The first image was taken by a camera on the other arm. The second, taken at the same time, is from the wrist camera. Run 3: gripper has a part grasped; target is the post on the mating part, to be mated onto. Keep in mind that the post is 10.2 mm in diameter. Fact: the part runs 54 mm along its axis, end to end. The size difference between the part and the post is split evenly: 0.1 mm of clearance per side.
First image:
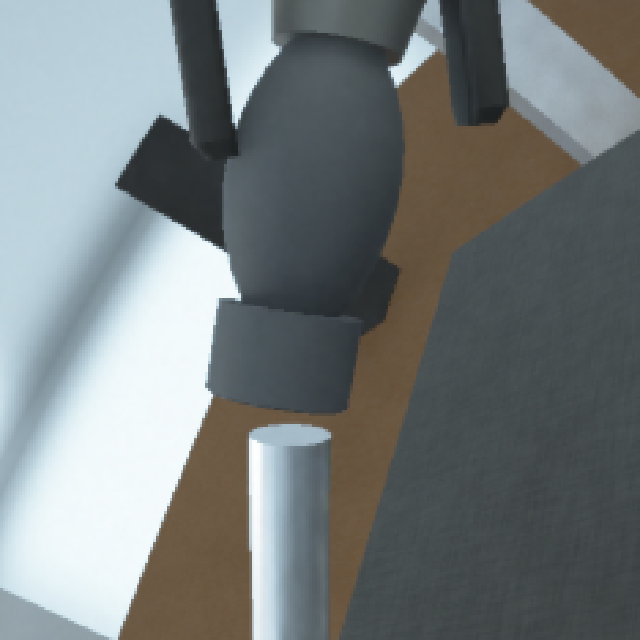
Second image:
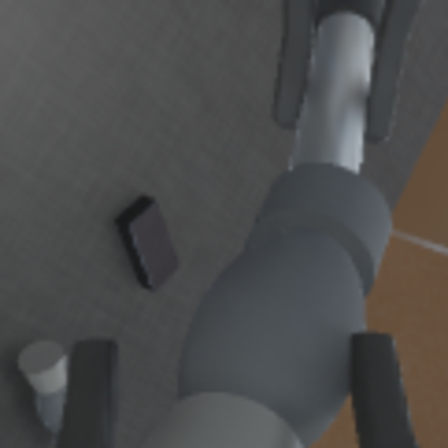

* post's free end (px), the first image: [289, 434]
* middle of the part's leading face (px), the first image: [276, 398]
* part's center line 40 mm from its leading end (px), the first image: [337, 46]
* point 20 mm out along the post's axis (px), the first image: [290, 273]
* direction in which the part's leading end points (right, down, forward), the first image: [-0.17, 0.95, 0.27]
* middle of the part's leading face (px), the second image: [329, 214]
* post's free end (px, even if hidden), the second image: [312, 243]
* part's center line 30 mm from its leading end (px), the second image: [261, 379]
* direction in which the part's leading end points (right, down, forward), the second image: [0.25, -0.55, 0.80]
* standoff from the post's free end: 7.0 mm
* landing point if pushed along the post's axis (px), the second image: [333, 183]
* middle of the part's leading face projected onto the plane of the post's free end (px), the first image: [276, 458]

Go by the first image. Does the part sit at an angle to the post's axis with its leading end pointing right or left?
left

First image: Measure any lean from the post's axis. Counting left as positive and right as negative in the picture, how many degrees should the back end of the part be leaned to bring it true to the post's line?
9°

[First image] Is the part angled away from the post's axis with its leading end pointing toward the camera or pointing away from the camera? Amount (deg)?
toward, 5°

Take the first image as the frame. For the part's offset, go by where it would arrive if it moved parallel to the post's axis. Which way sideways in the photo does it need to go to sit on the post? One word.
right

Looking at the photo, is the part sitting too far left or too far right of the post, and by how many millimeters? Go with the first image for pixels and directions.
Too far left, 1.6 mm

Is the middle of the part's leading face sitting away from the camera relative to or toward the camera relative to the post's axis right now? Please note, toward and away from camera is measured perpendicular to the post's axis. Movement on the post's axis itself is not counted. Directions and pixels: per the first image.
toward

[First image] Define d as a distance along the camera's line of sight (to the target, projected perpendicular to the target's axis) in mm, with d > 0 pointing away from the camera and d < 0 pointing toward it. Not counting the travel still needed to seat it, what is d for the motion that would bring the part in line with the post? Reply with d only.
9.9

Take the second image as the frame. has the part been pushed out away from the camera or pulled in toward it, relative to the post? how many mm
pulled in toward the camera, 9.9 mm

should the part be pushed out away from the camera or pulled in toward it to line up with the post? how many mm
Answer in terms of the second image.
pushed out away from the camera, 9.9 mm

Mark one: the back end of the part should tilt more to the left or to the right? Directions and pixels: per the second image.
right

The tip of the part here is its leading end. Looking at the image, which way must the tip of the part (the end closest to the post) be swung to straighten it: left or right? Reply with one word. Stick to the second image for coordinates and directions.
left
